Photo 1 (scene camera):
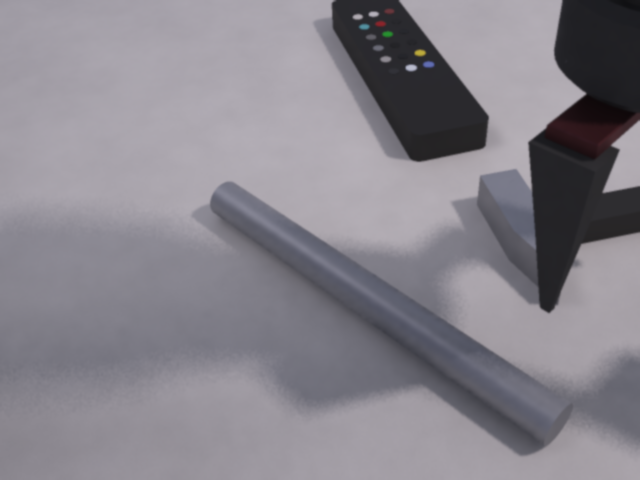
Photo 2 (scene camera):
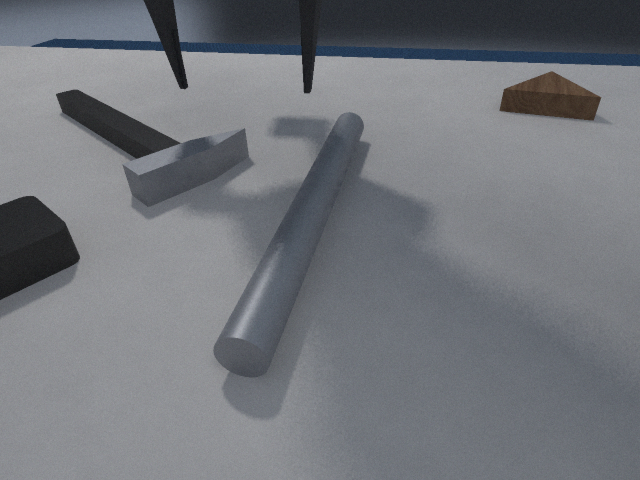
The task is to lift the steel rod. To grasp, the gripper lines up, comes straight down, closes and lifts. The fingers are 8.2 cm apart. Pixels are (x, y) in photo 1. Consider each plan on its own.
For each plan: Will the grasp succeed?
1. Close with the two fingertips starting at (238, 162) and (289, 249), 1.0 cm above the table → No.
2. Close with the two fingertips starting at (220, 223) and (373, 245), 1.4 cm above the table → No.
